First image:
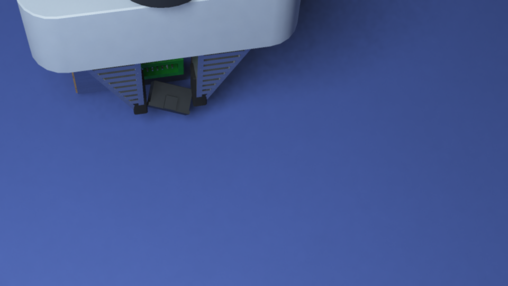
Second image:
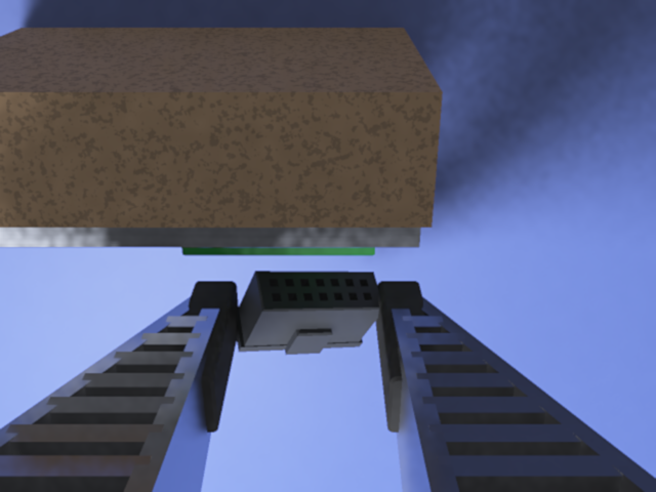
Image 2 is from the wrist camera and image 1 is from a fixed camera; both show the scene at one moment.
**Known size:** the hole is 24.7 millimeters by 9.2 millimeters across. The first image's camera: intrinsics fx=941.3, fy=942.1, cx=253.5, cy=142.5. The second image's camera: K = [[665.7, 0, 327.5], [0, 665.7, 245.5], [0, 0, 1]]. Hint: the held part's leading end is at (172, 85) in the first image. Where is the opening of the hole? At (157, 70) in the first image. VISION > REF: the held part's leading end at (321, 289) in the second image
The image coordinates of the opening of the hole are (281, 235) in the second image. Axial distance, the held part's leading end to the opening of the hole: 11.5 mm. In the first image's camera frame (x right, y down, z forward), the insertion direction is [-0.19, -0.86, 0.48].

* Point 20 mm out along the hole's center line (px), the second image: (285, 329)
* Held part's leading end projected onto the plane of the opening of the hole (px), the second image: (321, 233)
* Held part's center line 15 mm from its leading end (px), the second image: (297, 328)
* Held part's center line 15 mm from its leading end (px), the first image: (167, 109)
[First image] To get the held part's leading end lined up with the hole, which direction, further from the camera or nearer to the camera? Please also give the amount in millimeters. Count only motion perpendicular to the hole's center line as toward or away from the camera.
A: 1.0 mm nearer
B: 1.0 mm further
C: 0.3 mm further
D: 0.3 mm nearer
A
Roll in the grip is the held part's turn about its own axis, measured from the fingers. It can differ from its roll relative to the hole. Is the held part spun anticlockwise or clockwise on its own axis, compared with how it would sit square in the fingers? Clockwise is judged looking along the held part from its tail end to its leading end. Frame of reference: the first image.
Clockwise
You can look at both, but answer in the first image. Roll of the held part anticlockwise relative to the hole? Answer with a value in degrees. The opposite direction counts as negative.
-17
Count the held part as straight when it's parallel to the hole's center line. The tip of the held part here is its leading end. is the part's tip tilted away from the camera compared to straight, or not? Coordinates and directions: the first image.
no
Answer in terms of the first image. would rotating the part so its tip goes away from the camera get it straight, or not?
yes
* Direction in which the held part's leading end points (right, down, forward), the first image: [0.18, -0.98, 0.10]
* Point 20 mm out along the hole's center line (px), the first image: (162, 98)
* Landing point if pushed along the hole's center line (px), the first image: (169, 69)
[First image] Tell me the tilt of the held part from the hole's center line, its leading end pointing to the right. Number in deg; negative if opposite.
21
